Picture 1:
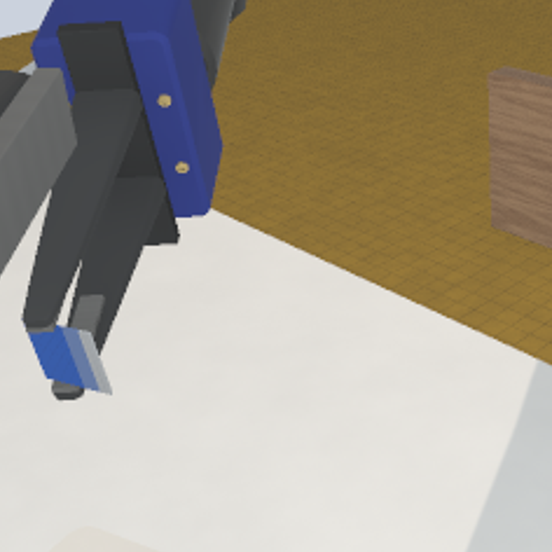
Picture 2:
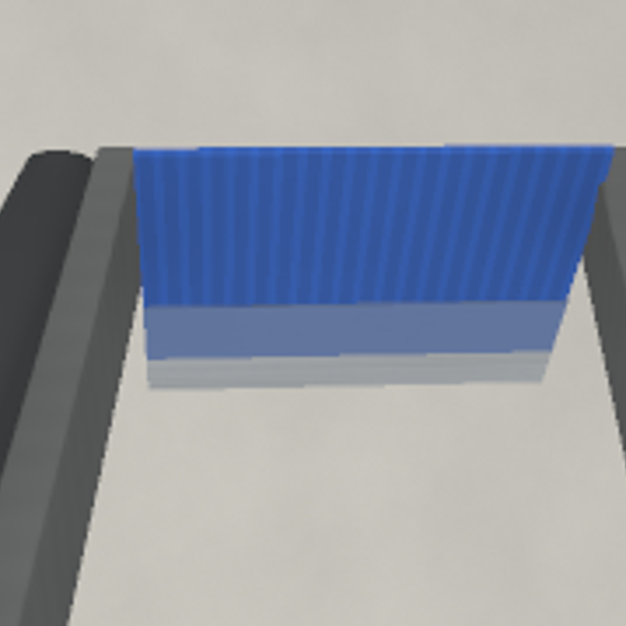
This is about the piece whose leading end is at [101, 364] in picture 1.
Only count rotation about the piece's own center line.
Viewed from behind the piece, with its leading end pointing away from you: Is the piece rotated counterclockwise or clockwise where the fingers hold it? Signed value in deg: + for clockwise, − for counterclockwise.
-4
